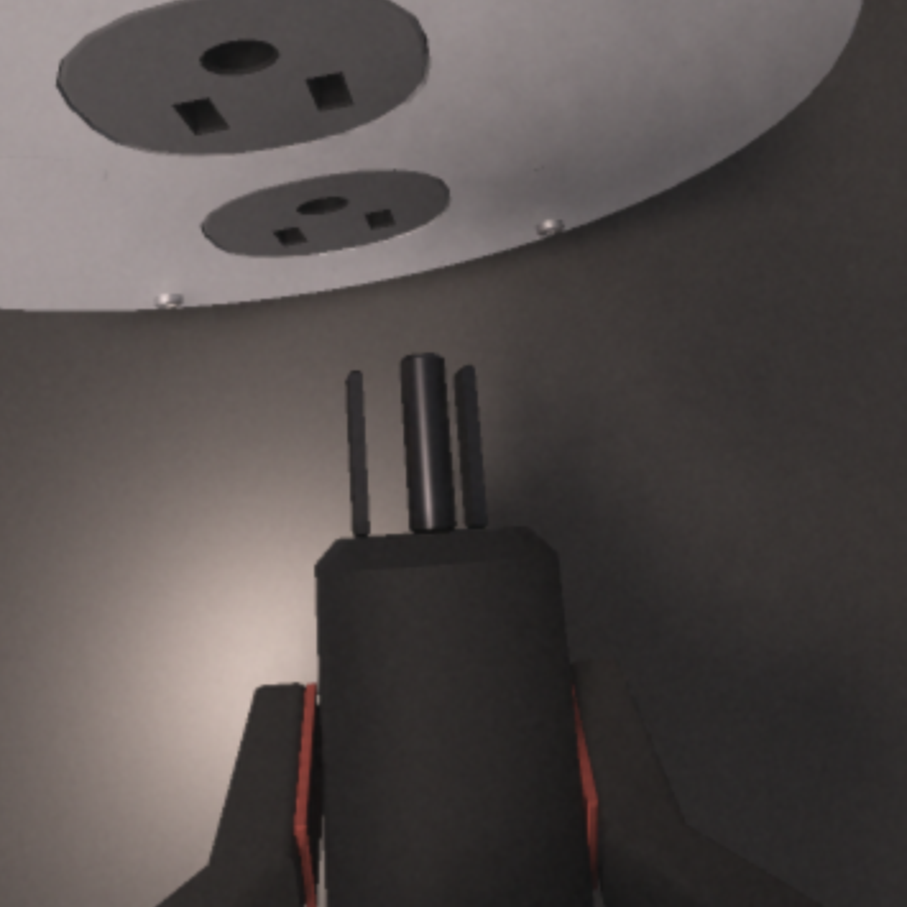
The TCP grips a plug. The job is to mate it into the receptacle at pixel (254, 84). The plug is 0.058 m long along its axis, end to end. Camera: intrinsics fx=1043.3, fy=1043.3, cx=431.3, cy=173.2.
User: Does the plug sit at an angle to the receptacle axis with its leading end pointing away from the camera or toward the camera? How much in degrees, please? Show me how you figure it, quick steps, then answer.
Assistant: If it were straight, the plug would be seen about 82° from end-on
It's seen about 82° from end-on
Its back end leans 82 - 82 = 0°
So: 0 degrees

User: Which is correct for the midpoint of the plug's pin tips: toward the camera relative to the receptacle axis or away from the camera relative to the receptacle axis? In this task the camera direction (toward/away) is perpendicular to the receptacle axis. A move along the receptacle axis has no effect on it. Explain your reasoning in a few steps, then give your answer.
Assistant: Leading end at [414, 364], receptacle at [254, 84]
Gap along the axis ≈ 24.2 mm
Pushed straight in, it lands at [378, 160]
Its miss has a component of 92.5 px away from the camera
Scale that way ≈ 3.57 px/mm
Offset = 92.5 / 3.57 = 25.9 mm
So: Away

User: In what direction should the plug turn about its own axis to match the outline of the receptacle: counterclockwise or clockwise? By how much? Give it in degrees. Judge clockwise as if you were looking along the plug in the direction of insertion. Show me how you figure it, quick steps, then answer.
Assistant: Across its leading end, its midline runs from [350, 367] to [478, 361]
Matched to the receptacle, that would run from [350, 369] to [479, 359]
So it's rolled about 12° clockwise
So: Counterclockwise, 12 degrees

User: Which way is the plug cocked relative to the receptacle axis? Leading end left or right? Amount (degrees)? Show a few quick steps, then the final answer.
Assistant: Leading end at [414, 364]
50 mm back along its center line: [449, 894]
If it were straight, that would be at [506, 886]
The difference has a component of 58.2 px left
At about 10.59 px/mm, that's 58.2 / 10.59 = 5.5 mm
Its back end leans asin(5.5 / 50) = 6° that way, so its leading end points right
So: Right, 6 degrees
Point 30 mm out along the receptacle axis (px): [299, 409]
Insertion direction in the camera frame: [-0.18, -0.93, 0.32]
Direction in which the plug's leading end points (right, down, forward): [-0.07, -0.95, 0.31]
